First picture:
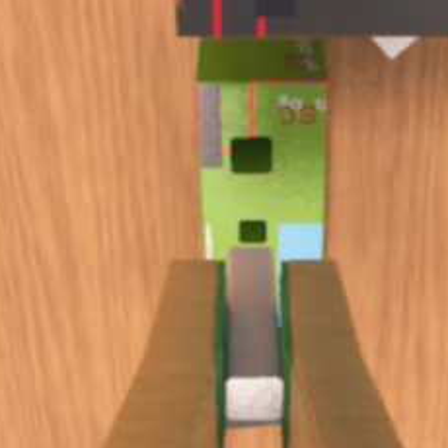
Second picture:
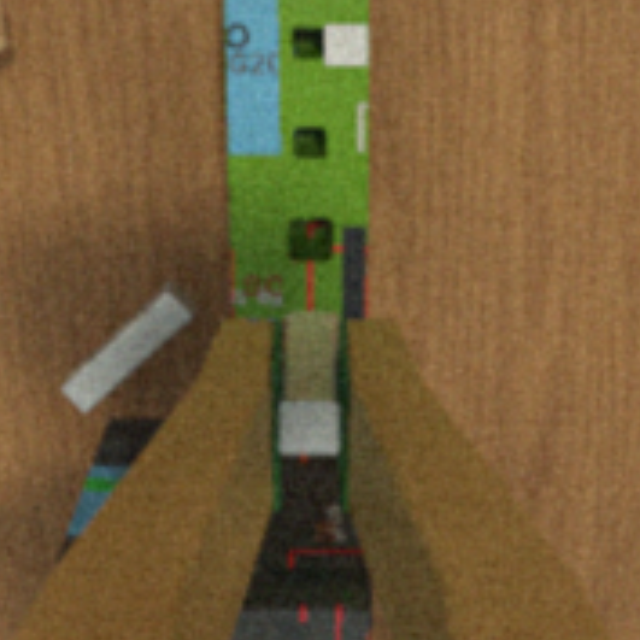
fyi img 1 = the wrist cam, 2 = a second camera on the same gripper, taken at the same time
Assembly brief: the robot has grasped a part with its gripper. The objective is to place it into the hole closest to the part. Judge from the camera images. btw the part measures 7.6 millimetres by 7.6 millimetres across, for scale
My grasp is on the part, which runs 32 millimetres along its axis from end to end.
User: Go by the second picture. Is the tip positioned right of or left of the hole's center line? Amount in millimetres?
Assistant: 0.4 mm right

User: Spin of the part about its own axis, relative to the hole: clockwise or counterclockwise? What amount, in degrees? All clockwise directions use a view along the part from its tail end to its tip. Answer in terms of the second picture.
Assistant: 0.6° clockwise

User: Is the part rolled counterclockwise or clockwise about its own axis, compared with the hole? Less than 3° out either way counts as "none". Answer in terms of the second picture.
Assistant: none

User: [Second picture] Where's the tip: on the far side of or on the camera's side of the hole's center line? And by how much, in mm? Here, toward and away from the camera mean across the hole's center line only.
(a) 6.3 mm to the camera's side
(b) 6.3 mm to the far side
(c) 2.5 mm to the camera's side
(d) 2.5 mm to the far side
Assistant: d

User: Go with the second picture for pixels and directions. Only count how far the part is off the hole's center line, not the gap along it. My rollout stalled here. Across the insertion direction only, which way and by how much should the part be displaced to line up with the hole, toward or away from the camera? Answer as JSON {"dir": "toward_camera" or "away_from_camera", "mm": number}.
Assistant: {"dir": "toward_camera", "mm": 2.5}
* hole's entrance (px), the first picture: (251, 155)
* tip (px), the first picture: (250, 265)
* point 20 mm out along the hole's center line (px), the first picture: (252, 209)
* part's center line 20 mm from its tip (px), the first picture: (252, 343)
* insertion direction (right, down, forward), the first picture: [-0.01, -0.56, 0.83]
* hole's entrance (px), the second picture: (310, 240)
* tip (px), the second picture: (312, 335)
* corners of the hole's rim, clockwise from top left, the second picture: (287, 218), (334, 217), (334, 261), (288, 262)
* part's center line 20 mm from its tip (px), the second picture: (310, 389)
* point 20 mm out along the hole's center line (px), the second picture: (310, 274)
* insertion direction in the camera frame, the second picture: [0.01, -0.27, 0.96]
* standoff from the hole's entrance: 41.3 mm
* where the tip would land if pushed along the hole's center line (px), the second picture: (312, 253)
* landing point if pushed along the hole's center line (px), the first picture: (249, 144)

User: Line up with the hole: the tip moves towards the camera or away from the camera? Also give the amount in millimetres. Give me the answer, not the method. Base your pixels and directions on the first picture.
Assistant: 2.5 mm away
